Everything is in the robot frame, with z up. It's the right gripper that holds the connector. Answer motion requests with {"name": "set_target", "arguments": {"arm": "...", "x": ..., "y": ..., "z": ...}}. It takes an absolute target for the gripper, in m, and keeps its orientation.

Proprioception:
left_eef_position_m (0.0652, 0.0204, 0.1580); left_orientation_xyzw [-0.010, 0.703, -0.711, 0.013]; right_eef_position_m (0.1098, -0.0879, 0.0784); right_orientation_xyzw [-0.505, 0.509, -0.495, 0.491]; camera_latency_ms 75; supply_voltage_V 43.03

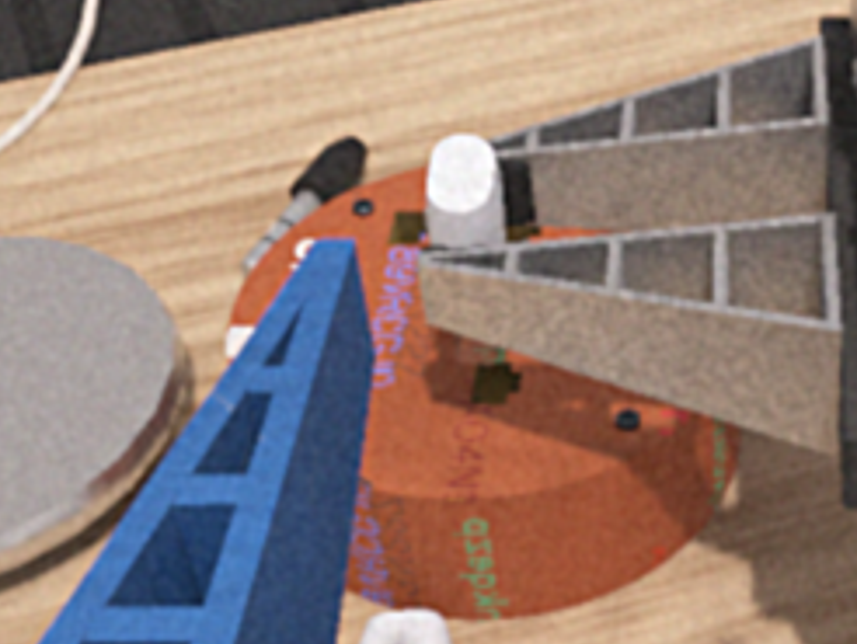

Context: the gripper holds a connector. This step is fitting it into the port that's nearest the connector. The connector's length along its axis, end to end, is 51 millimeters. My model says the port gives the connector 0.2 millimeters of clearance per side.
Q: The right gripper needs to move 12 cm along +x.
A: {"name": "set_target", "arguments": {"arm": "right", "x": 0.2298, "y": -0.0879, "z": 0.0784}}
